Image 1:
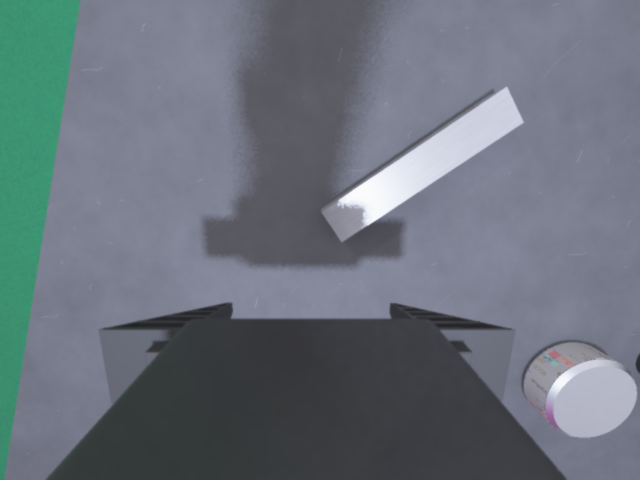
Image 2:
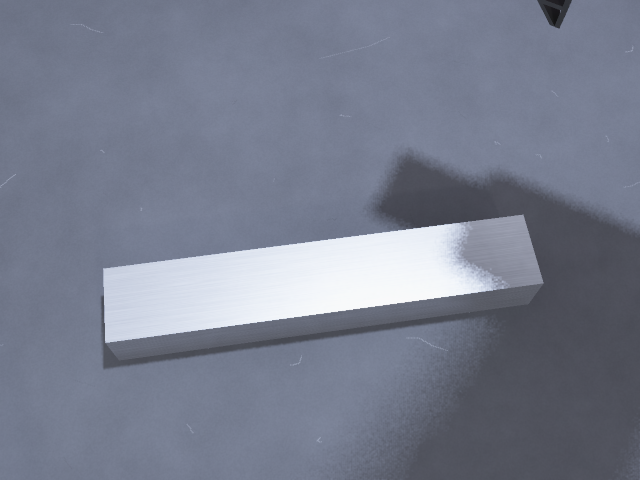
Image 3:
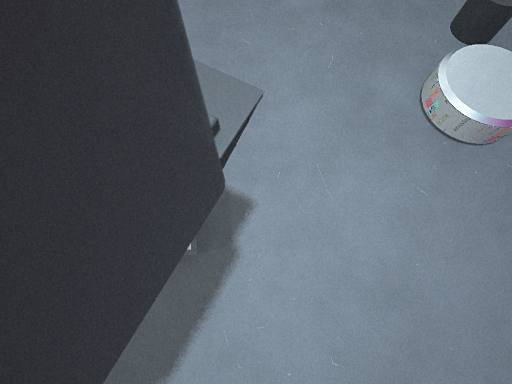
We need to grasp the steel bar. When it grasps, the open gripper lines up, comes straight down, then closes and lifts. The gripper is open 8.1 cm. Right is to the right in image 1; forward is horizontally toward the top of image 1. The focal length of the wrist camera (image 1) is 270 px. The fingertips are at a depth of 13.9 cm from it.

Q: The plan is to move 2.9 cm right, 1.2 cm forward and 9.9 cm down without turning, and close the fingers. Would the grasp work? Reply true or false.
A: false

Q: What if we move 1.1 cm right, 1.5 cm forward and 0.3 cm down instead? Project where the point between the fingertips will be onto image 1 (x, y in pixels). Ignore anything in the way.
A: [333, 277]

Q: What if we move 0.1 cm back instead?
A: [311, 309]

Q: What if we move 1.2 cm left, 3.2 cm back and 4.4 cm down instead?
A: [295, 321]

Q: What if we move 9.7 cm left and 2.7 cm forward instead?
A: [112, 258]
